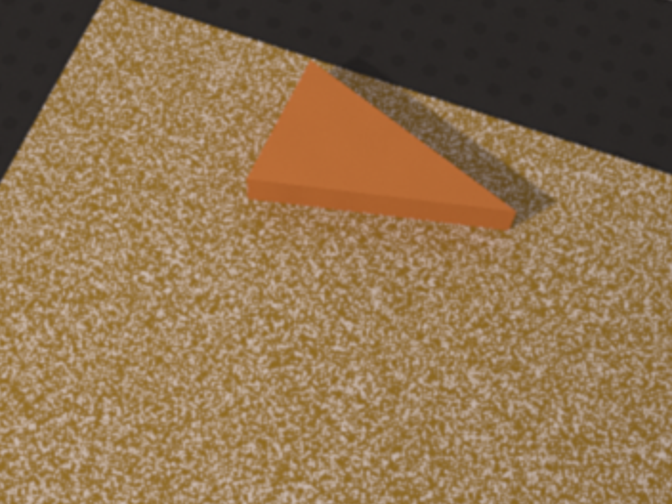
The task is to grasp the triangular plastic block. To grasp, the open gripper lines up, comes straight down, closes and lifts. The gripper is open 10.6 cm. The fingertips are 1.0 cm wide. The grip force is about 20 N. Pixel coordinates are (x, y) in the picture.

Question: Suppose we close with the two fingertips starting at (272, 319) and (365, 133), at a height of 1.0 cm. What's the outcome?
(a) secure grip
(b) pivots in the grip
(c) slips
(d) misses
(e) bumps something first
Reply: e
